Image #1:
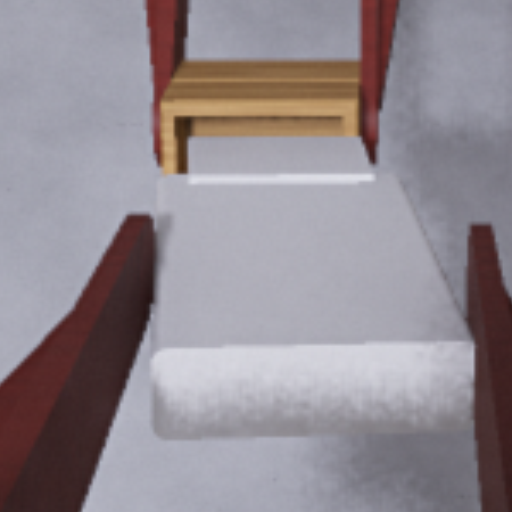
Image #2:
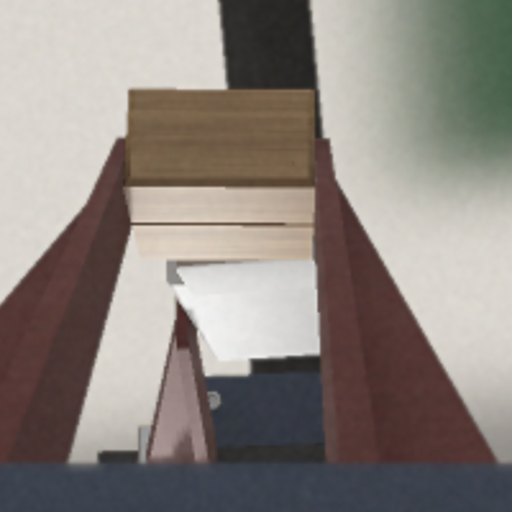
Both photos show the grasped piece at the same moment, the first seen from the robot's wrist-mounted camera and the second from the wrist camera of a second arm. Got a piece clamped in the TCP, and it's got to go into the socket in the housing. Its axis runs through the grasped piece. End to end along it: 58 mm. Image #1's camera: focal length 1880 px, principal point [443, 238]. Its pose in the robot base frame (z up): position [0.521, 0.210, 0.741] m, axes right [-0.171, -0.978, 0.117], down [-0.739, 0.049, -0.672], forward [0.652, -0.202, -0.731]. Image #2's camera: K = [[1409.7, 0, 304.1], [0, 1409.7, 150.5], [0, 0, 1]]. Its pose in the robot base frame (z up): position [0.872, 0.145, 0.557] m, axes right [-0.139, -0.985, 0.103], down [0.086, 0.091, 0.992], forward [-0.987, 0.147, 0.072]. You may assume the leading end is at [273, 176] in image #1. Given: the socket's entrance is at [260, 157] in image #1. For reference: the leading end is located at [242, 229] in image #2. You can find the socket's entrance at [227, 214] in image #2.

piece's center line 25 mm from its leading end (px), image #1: [289, 254]
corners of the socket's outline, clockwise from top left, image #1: [173, 116], [343, 115], [344, 198], [177, 199]
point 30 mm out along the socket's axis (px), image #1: [239, 230]
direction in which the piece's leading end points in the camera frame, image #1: [-0.15, -0.36, 0.92]
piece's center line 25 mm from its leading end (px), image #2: [266, 279]
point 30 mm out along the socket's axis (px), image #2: [233, 290]
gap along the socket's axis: 6.5 mm
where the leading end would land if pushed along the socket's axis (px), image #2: [241, 211]
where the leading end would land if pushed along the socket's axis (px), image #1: [277, 161]

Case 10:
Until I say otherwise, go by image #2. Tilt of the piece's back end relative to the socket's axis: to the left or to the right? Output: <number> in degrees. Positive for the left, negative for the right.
-7.9

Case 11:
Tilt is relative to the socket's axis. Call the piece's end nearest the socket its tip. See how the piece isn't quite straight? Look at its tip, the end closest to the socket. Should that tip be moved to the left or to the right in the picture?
Right

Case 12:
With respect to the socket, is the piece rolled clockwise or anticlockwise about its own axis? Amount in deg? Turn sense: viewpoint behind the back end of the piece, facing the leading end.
2.1° clockwise

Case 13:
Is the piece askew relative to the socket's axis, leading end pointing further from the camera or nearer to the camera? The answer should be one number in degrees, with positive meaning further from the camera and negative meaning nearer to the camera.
-3.4

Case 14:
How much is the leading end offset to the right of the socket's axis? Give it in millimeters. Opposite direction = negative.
2.1

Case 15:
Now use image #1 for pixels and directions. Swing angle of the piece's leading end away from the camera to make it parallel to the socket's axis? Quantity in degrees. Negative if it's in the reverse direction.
1.8

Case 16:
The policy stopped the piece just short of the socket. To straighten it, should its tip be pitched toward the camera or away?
Its tip should be pitched away from the camera.

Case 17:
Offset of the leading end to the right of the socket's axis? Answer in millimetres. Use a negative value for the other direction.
2.1

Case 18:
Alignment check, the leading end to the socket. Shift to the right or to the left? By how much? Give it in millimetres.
2.1 mm left
